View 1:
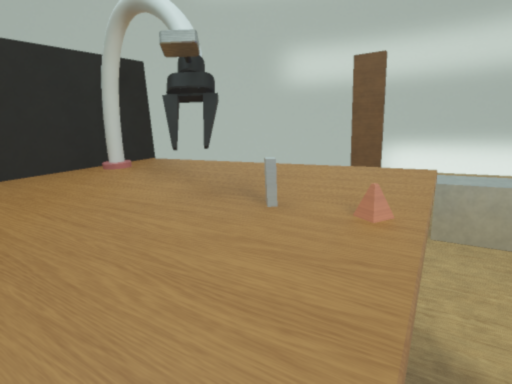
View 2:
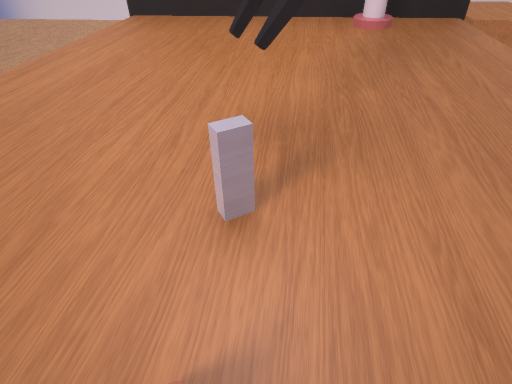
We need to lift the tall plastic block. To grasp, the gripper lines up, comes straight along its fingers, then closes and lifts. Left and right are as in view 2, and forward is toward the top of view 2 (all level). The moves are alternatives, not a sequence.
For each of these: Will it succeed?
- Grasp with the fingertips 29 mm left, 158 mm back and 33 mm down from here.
Yes
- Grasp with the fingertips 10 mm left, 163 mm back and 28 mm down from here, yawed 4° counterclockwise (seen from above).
Yes
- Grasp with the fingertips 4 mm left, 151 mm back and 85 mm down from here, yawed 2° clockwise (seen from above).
Yes
